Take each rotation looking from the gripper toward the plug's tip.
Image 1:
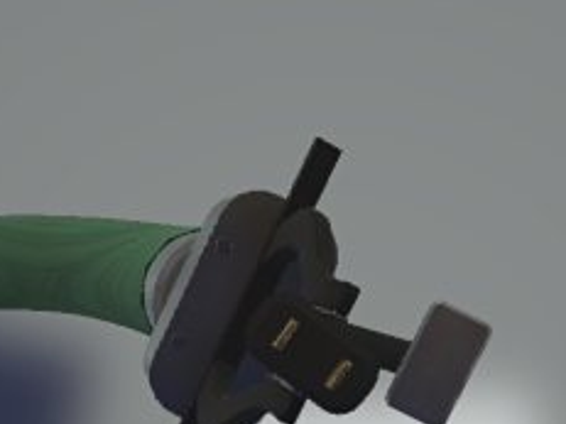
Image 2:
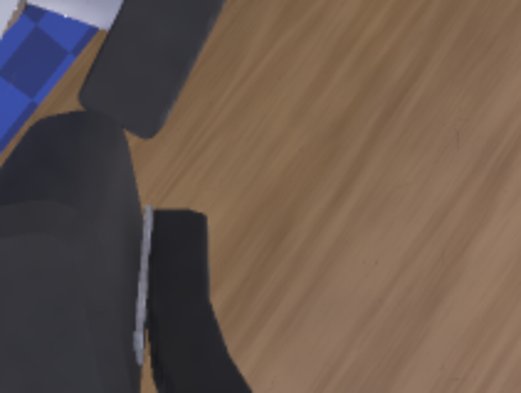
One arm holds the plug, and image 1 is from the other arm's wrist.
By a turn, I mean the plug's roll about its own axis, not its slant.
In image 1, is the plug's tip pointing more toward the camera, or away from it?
Toward
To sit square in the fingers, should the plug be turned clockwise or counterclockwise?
Clockwise
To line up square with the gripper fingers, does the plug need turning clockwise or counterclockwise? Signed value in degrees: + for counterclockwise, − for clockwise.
-11
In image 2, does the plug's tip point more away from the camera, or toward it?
Away
